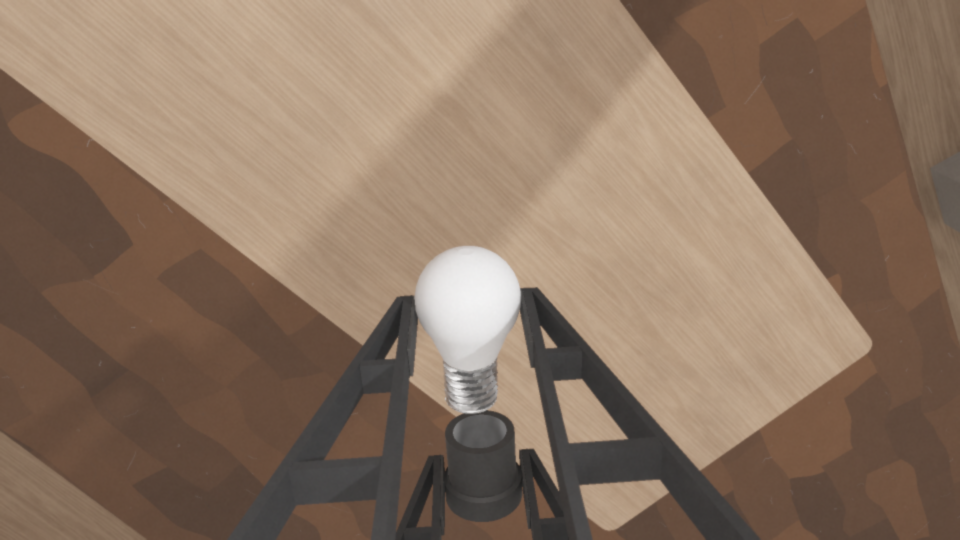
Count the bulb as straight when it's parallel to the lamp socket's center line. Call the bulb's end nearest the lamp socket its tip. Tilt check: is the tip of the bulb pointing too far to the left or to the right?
left
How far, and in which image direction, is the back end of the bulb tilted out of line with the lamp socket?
1.6° to the right
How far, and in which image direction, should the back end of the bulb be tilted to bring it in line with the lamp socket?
1.6° to the left
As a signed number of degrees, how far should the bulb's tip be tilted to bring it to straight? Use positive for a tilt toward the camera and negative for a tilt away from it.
+3.1°
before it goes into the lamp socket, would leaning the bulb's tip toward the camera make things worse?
no
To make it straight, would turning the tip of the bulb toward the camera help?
Yes
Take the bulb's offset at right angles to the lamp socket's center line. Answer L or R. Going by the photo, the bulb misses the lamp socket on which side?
L
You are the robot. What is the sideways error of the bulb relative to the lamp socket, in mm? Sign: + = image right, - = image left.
-1.6 mm
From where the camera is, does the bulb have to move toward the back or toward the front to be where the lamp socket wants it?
back
